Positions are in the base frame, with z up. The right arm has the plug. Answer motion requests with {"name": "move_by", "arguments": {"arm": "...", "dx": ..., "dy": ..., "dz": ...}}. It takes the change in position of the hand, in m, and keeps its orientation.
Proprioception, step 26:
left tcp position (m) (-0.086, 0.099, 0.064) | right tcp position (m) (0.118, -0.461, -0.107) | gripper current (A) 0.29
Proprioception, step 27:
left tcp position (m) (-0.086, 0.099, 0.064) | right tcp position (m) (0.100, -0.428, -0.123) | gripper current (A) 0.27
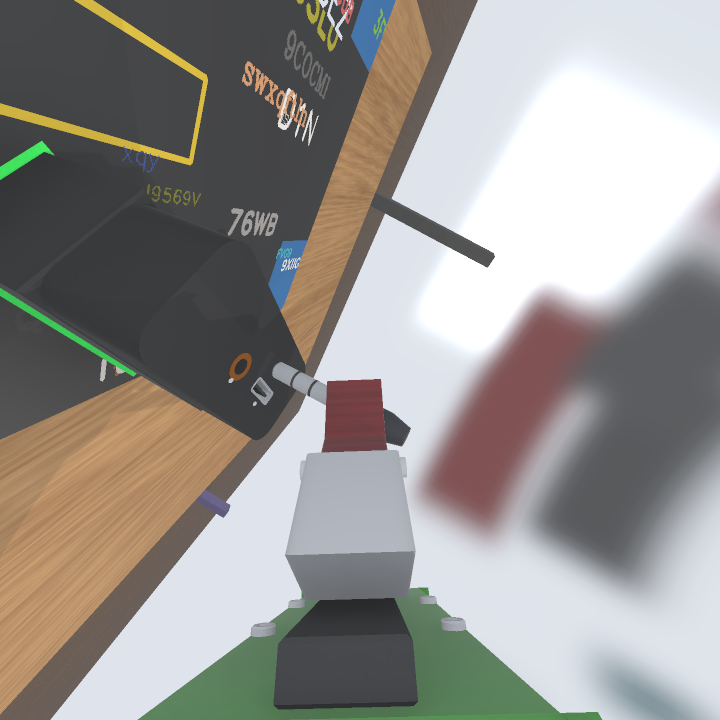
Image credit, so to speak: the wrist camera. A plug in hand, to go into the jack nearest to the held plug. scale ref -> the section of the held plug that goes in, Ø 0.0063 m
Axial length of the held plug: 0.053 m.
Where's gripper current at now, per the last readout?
0.27 A
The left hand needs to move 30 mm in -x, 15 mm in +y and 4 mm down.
{"name": "move_by", "arguments": {"arm": "left", "dx": -0.030, "dy": 0.015, "dz": -0.004}}
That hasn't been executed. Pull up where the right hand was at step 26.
(0.118, -0.461, -0.107)
